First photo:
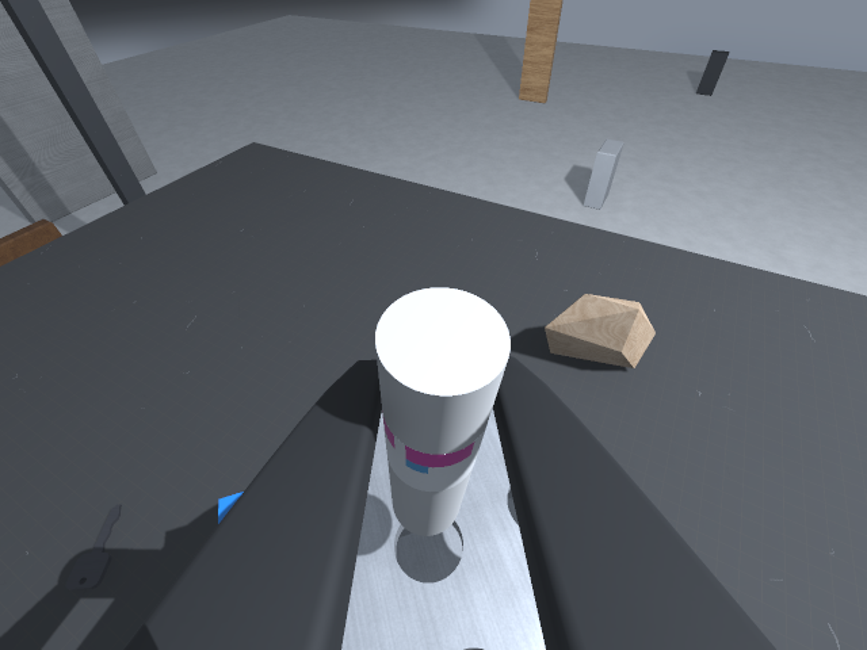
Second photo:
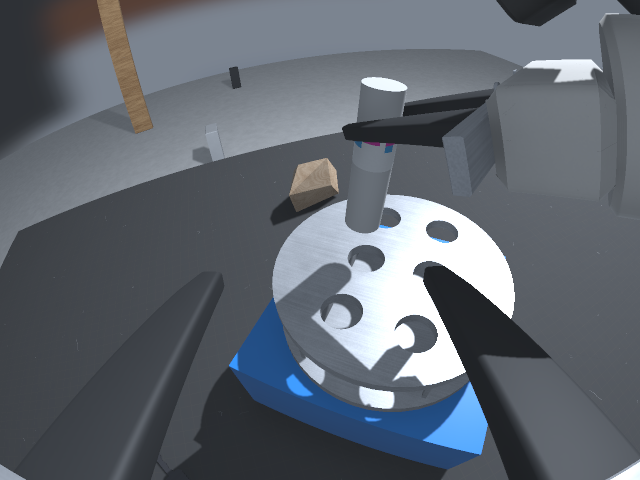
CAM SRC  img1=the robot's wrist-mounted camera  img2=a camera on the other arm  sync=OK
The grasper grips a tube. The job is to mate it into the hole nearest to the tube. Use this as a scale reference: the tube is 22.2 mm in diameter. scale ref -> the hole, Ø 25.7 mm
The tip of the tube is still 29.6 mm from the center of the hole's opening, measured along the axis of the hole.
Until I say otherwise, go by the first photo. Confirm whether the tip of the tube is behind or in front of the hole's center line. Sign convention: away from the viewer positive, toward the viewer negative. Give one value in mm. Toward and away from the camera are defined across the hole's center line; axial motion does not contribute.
+4.3

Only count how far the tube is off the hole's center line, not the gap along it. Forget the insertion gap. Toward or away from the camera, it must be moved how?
Toward the camera

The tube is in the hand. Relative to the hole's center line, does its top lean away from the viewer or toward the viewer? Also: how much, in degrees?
6 degrees toward

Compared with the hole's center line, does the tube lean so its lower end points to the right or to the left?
Left
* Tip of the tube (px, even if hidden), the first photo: [426, 499]
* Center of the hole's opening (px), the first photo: [428, 543]
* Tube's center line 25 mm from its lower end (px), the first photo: [429, 473]
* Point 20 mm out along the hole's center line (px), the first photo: [427, 524]
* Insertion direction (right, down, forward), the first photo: [0.02, 0.70, 0.71]
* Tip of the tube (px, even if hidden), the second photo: [362, 222]
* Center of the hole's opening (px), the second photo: [366, 258]
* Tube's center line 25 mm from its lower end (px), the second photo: [367, 190]
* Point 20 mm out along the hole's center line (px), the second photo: [367, 236]
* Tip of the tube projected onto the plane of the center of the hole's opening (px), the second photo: [361, 255]
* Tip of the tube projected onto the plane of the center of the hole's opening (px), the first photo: [428, 531]

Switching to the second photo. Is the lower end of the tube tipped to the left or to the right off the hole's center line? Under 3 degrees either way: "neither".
Left

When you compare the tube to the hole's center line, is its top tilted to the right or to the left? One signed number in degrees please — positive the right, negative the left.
+7

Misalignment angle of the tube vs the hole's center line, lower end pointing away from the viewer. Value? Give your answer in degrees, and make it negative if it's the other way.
0
